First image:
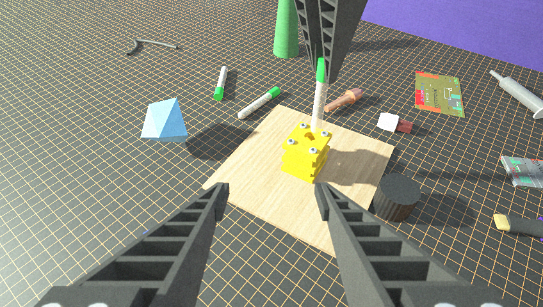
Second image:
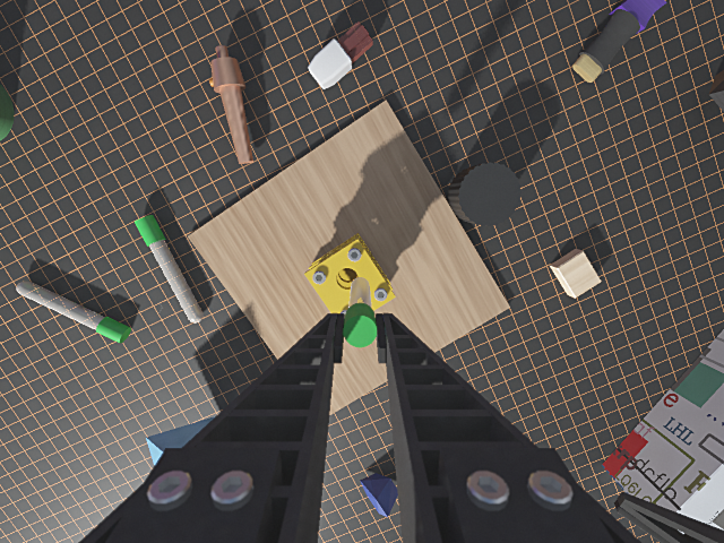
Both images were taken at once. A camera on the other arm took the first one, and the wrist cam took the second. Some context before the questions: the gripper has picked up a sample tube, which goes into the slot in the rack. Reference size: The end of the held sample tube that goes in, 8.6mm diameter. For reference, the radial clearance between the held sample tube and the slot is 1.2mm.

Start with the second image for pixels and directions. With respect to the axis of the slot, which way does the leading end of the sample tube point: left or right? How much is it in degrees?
0°

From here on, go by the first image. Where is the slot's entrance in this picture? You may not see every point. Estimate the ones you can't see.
(310, 136)

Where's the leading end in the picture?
(315, 132)

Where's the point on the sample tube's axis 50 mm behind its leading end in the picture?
(322, 80)

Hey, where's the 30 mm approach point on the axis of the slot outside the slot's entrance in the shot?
(314, 109)

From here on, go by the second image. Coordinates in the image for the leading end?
(360, 284)

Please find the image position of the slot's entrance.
(347, 278)

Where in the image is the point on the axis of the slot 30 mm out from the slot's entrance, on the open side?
(345, 293)

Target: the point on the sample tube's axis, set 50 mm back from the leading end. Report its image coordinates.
(360, 315)

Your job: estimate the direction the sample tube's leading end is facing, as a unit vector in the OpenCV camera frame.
[0.00, -0.19, 0.98]

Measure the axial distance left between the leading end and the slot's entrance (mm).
10.3 mm

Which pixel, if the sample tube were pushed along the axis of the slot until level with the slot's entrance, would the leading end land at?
(360, 279)

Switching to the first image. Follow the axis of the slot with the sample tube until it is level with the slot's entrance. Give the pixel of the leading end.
(313, 141)
